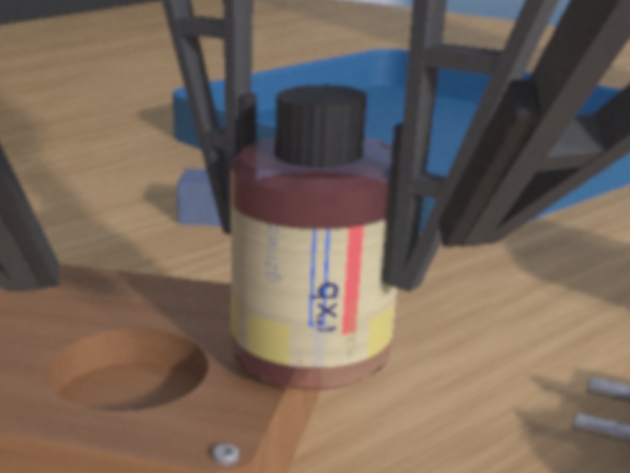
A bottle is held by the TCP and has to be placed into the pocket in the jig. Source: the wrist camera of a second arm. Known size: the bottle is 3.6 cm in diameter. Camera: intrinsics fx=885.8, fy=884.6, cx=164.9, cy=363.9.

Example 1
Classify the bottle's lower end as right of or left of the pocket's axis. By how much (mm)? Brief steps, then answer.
Bottom at (309, 354), pocket at (127, 367)
Gap along the axis ≈ 2.6 mm
Pushed straight in, it lands at (309, 364)
Its miss has a component of 181.5 px right
Scale that way ≈ 4.27 px/mm
Offset = 181.5 / 4.27 = 42.5 mm
=> 42.5 mm right
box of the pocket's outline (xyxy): [46, 329, 208, 411]
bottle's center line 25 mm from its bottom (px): (314, 254)
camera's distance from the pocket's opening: 20.9 cm
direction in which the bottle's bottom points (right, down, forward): [0.04, 0.86, 0.50]
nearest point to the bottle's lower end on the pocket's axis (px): (126, 357)
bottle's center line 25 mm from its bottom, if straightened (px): (313, 254)
